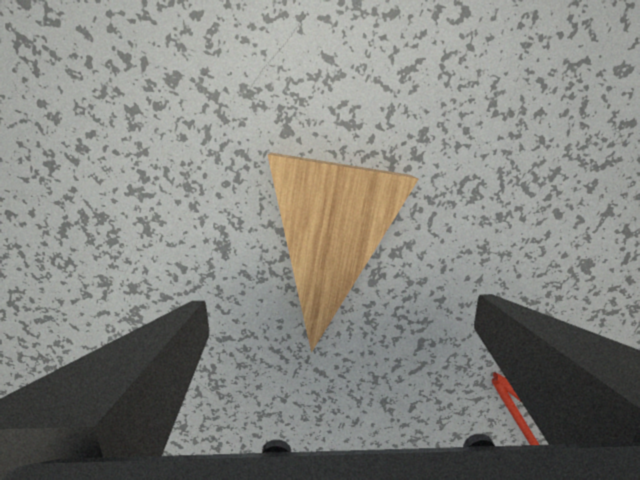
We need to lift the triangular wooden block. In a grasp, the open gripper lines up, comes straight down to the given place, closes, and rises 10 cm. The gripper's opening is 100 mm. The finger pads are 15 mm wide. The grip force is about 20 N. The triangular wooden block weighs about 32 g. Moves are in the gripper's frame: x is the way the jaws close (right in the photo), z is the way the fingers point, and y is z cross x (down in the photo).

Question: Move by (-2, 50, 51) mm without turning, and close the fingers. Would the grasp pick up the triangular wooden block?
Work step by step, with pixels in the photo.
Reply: Open fingertips: (241, 346) and (417, 342)
Their height above the table: 10 mm
Way in: clear.
The fingers overlap it by 5 mm from their tips.
Width at the pads: 6 mm
Once gripped, the pads press on it about 20° from head-on.
Weight: about 32 g
Center of mass: (331, 232), 63 mm horizontally from the middle of where it's gripped
The pads can hold that.
Answer: Yes

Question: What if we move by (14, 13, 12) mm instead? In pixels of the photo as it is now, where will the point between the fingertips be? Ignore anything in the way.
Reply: (374, 324)
